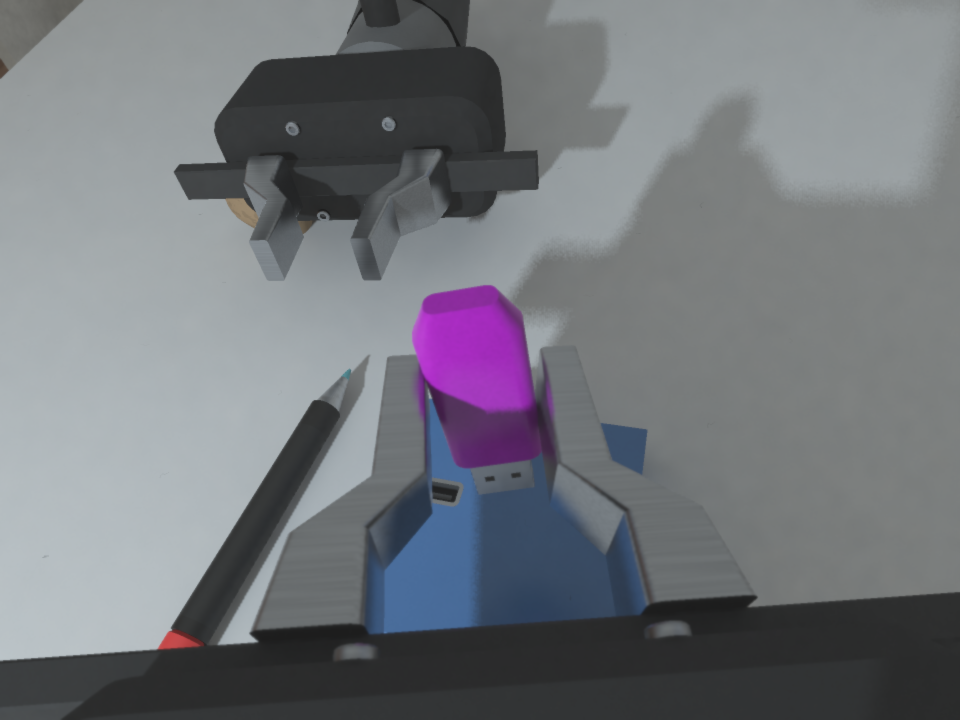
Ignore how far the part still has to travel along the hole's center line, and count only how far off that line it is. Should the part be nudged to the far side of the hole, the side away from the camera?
Yes

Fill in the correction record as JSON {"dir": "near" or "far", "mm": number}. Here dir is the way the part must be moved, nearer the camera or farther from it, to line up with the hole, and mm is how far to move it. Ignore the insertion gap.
{"dir": "far", "mm": 21.9}

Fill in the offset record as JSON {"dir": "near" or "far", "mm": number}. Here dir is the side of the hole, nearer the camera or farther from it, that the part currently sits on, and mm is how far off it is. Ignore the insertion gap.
{"dir": "near", "mm": 21.9}

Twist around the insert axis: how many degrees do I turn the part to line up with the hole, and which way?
19°, clockwise

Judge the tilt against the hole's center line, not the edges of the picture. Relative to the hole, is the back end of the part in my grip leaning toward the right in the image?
No

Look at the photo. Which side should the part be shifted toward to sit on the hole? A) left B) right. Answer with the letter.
A

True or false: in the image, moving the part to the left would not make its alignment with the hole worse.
True
